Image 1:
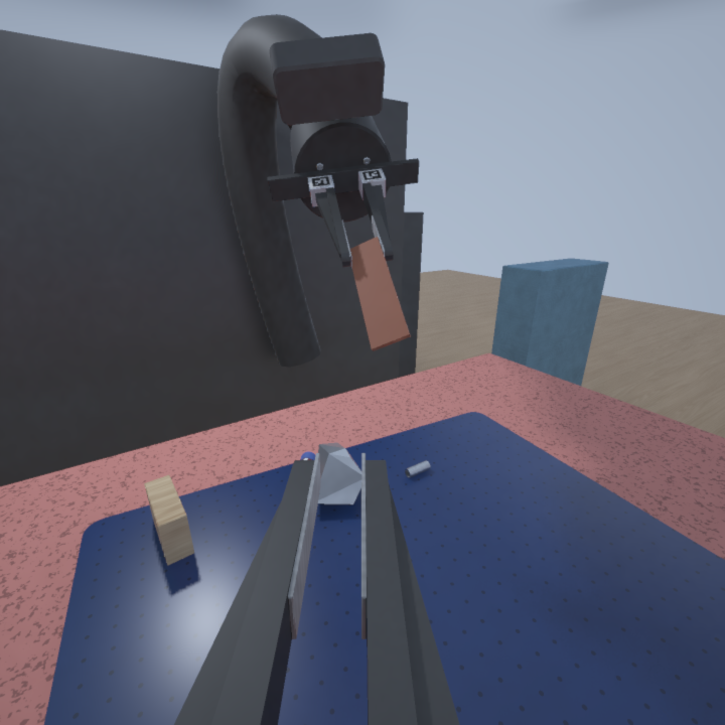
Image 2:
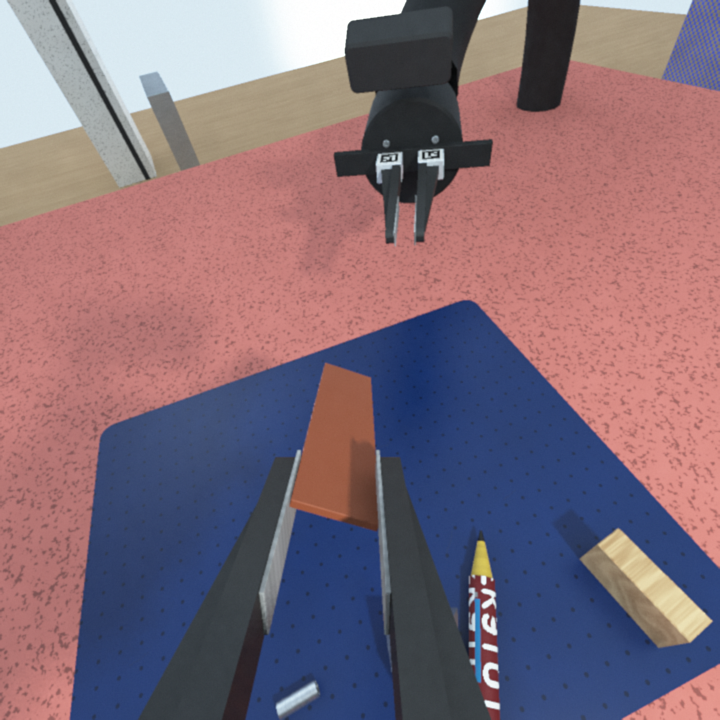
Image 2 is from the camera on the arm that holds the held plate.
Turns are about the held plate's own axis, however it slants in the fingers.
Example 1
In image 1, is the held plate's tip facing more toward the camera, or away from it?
toward
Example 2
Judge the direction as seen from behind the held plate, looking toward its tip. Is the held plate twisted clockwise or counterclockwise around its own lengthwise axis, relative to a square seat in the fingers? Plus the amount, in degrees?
clockwise, 20 degrees
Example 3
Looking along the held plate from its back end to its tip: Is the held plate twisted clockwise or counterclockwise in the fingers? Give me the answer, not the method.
clockwise
